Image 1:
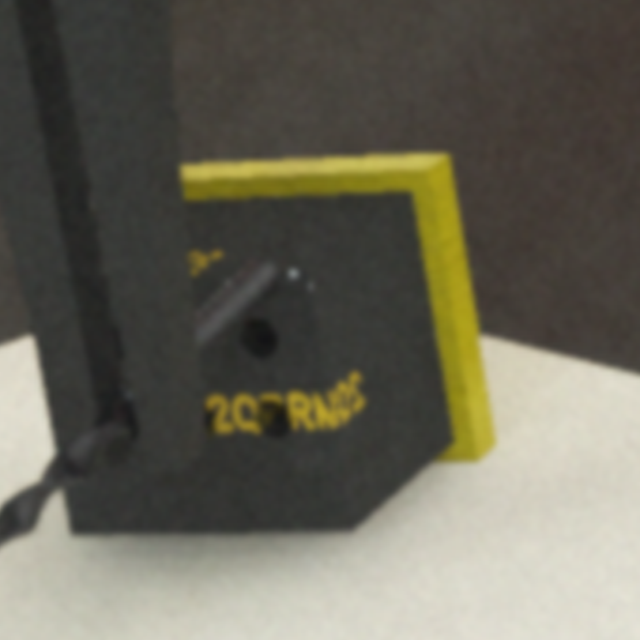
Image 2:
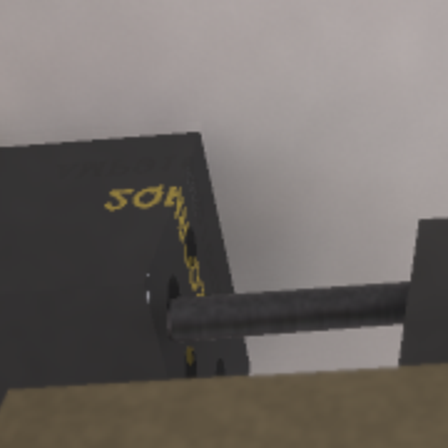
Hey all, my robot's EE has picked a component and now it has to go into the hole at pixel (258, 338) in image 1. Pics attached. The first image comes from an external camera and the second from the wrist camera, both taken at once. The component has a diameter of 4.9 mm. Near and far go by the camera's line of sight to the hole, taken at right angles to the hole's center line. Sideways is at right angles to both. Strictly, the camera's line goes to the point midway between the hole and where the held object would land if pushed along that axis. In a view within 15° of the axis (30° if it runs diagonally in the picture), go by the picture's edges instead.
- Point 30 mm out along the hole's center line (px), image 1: (151, 421)
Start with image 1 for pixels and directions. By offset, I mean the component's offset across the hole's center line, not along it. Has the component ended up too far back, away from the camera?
No
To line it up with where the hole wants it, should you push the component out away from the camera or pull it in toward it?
Push out
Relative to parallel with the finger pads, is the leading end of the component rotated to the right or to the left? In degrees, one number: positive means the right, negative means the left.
7
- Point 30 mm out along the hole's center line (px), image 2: (425, 280)
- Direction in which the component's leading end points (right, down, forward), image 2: [-0.99, 0.06, -0.12]
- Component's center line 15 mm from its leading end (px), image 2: (302, 310)
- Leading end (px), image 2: (168, 320)
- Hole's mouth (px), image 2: (173, 297)
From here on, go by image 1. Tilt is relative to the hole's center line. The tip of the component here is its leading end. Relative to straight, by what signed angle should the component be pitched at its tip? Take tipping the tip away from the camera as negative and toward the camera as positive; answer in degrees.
-11°
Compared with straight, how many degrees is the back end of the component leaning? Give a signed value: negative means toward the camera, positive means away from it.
+11°
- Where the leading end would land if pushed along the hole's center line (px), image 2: (152, 321)
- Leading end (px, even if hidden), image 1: (263, 274)
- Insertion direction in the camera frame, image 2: [-0.99, 0.08, 0.10]
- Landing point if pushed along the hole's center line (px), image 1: (269, 270)
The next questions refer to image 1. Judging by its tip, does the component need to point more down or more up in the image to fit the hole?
down
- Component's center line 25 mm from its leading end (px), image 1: (160, 376)
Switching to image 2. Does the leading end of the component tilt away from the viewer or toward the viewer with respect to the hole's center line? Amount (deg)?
13 degrees toward
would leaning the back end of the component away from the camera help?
no
